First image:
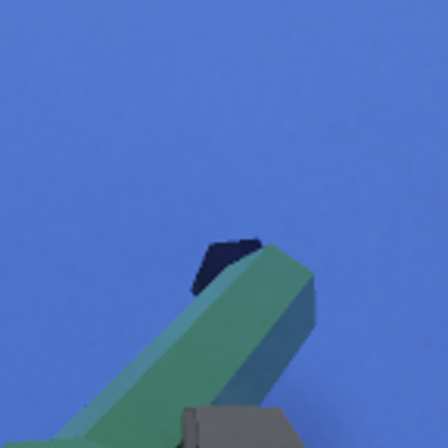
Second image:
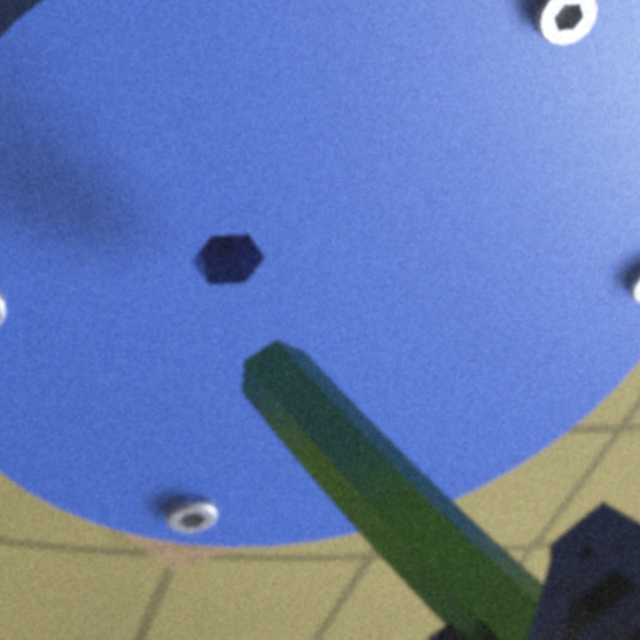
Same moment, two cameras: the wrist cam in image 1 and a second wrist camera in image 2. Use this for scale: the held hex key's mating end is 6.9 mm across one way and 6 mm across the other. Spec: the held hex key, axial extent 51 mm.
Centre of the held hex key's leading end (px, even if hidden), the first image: (272, 294)
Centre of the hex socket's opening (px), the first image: (238, 284)
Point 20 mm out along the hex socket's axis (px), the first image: (264, 382)
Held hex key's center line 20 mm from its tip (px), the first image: (205, 373)
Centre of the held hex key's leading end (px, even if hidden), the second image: (270, 368)
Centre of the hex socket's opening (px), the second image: (228, 260)
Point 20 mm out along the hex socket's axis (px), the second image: (276, 415)
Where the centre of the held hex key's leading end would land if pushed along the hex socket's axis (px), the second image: (243, 280)
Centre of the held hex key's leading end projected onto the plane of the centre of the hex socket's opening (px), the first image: (256, 243)
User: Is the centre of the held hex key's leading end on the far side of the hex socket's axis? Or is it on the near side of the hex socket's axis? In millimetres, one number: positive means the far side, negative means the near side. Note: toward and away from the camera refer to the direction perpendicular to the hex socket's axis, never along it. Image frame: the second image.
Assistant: +3.1
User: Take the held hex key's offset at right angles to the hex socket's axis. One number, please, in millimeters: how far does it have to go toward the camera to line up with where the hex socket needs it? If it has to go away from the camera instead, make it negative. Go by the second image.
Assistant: +3.1 mm
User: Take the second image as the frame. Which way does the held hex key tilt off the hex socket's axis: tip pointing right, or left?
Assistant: Left
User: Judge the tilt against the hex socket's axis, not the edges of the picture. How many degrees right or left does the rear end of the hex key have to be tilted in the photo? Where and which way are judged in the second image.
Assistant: 16° left.
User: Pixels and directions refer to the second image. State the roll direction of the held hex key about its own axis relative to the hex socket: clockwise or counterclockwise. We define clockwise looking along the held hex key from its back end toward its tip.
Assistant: Counterclockwise
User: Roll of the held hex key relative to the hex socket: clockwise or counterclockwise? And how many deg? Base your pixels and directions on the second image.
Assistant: 24° counterclockwise
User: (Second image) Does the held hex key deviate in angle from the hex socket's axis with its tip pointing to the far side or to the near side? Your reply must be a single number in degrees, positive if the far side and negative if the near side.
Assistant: +7
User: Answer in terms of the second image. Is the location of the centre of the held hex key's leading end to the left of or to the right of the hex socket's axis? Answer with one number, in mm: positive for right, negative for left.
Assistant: +0.8
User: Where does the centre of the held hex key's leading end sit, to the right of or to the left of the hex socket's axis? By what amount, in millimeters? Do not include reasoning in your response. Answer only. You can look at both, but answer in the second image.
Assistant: 0.8 mm right
